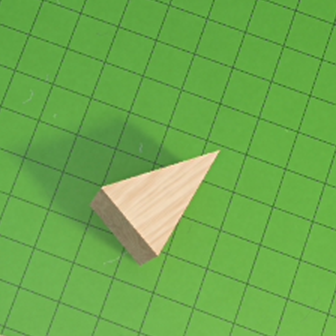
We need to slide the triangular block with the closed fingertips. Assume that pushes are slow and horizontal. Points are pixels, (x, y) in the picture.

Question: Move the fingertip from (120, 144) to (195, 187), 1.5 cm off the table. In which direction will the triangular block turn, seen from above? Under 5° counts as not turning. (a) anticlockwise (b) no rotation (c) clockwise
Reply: c
